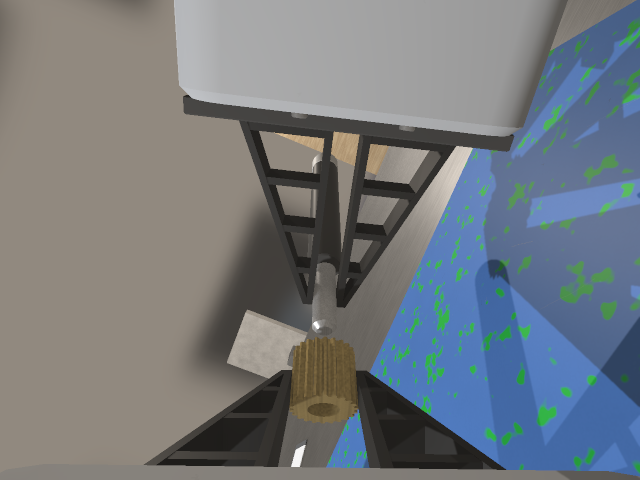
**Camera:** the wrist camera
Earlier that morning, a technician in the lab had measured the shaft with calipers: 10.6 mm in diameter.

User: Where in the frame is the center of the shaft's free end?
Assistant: (324, 331)

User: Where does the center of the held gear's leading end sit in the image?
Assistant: (324, 353)

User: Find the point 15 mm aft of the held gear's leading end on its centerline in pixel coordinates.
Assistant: (323, 390)

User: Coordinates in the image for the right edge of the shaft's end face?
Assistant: (332, 331)

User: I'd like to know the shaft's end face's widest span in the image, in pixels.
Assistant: 16

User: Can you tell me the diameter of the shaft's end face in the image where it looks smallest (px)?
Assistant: 9

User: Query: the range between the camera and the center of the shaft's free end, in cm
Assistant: 14.9 cm

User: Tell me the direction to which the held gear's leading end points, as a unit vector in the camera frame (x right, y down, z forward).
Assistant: [0.01, -0.67, 0.75]

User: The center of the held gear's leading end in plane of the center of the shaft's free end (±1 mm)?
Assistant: No

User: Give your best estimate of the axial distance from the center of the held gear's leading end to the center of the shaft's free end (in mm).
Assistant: 8.2

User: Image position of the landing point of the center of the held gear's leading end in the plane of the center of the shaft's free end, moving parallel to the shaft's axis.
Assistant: (324, 335)

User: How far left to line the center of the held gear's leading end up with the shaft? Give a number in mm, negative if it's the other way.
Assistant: -0.1

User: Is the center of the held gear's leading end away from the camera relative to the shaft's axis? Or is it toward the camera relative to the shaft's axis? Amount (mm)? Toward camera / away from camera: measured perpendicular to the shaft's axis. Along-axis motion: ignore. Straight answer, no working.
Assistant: 3.5 mm away

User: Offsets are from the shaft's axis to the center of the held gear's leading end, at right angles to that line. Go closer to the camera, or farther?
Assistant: Closer.
